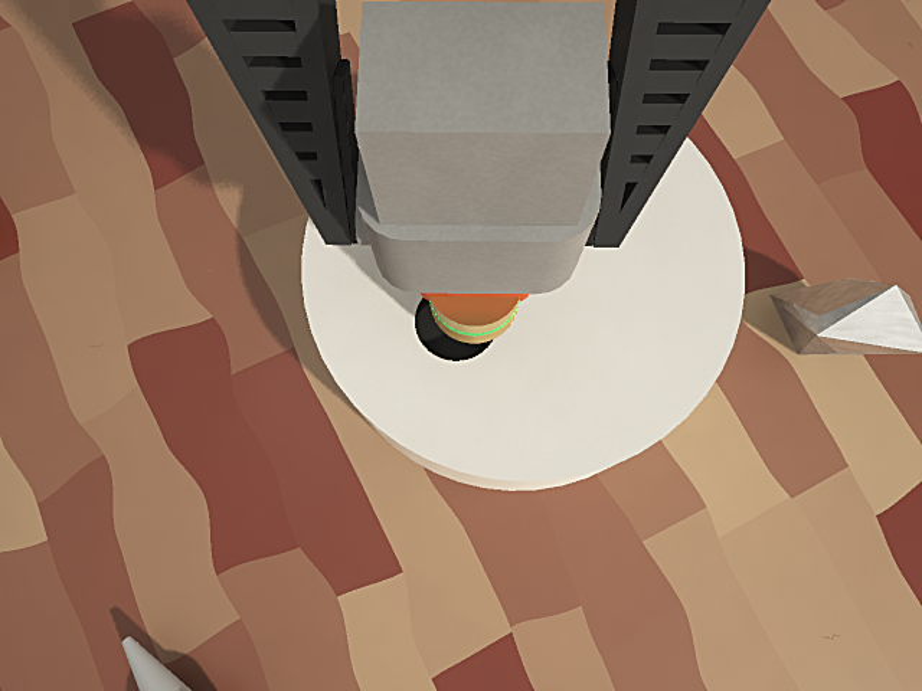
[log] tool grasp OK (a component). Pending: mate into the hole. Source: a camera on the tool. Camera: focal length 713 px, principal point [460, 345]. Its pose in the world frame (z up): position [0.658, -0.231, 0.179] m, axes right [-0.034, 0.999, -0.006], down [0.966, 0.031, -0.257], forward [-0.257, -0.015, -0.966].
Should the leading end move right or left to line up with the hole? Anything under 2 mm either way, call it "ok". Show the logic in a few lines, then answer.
Leading end at [474, 302], hole at [456, 320]
Gap along the axis ≈ 10.7 mm
Pushed straight in, it lands at [473, 316]
Its miss has a component of 17.3 px right
Scale that way ≈ 4.16 px/mm
Offset = 17.3 / 4.16 = 4.2 mm
So: left
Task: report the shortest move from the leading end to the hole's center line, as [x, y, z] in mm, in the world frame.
[1.2, -4.1, 0.0]
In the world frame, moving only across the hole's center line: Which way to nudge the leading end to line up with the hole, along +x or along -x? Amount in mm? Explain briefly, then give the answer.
Move right ≈ -4.1 mm, along [-0.04, 1.00, 0.00]
Move to the far side ≈ -1.1 mm, along [-1.00, -0.04, 0.00]
x: -4.1 × -0.04 + -1.1 × -1.0 = 1.3 mm
So: +x, 1.3 mm
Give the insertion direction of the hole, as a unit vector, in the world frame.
[0.00, 0.00, -1.00]
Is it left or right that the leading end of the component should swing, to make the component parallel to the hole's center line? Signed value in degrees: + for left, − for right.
0
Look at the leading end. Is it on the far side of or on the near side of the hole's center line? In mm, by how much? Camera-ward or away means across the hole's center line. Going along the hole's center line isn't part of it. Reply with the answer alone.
far side, 1.1 mm
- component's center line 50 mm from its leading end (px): [477, 202]
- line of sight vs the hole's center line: 17 deg
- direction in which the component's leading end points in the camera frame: [0.01, 0.26, 0.97]
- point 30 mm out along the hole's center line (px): [454, 276]
